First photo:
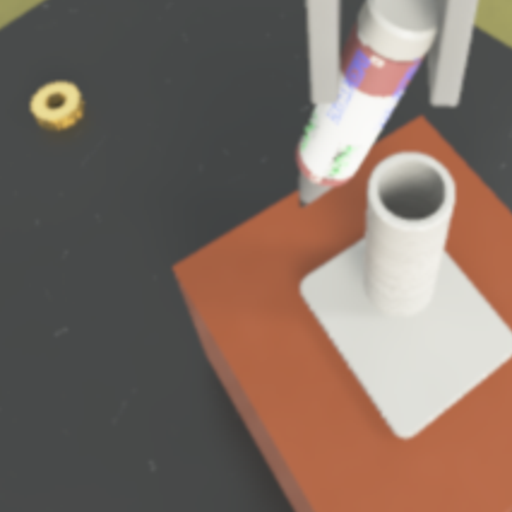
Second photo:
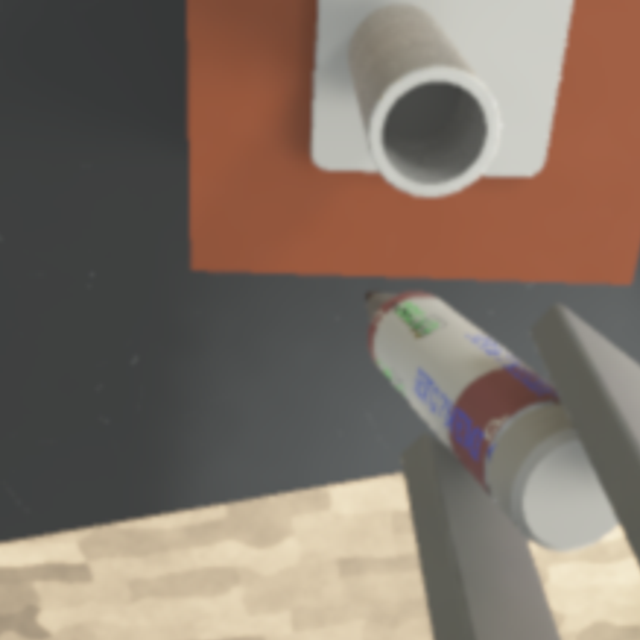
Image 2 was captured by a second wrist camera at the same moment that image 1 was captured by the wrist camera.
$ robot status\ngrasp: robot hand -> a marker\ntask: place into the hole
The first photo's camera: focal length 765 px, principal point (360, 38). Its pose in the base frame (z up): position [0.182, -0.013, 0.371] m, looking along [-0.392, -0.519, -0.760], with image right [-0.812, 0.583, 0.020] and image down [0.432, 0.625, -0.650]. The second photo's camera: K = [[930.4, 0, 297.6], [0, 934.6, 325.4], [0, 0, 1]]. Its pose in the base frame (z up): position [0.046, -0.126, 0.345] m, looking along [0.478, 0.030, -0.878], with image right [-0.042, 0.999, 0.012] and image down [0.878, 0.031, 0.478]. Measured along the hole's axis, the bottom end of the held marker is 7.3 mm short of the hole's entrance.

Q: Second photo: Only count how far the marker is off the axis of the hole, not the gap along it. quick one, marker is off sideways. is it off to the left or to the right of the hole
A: to the left
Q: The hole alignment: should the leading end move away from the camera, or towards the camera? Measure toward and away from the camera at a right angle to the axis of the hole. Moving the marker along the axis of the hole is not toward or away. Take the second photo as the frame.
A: towards
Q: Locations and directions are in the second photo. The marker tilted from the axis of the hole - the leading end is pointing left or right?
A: left
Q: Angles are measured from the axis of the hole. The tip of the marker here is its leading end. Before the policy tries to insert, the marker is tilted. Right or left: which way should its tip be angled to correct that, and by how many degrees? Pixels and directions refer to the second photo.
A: Right, 13.9 degrees
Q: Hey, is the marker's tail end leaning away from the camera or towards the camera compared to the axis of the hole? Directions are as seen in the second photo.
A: towards
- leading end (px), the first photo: (301, 205)
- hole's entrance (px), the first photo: (411, 189)
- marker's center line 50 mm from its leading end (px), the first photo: (351, 110)
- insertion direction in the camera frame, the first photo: [-0.02, 0.65, 0.76]
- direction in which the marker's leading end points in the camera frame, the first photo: [-0.29, 0.60, 0.74]
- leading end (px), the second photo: (369, 295)
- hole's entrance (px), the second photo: (434, 134)
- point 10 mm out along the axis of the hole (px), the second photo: (441, 150)
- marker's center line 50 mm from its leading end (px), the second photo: (457, 378)
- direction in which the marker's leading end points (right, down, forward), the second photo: [-0.20, -0.28, 0.94]
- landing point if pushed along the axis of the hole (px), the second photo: (366, 280)
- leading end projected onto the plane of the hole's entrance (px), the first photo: (302, 217)
